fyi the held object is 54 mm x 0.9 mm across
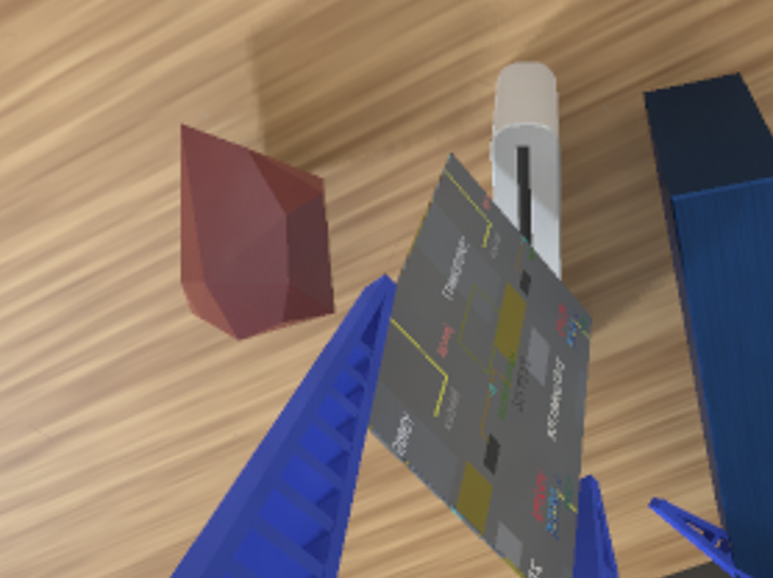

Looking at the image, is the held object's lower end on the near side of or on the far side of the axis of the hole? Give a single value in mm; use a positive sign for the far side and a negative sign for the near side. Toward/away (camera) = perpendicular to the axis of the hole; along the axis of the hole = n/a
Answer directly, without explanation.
-6

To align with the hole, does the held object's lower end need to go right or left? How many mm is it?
right, 1 mm

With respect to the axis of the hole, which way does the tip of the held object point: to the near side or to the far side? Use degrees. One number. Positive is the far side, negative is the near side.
1

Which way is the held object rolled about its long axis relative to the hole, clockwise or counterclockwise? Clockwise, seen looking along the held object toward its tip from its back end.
counterclockwise

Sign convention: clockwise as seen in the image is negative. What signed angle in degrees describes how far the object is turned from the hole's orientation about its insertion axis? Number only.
36

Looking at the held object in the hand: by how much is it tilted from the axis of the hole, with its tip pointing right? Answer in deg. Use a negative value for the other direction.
6
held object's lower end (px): [523, 239]
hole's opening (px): [526, 250]
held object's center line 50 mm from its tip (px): [495, 373]
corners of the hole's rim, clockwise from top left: [516, 146], [529, 146], [535, 341], [523, 341]
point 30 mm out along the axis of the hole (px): [525, 325]
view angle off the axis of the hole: 32°
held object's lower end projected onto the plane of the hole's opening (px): [523, 228]
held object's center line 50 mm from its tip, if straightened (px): [520, 378]
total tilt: 6°
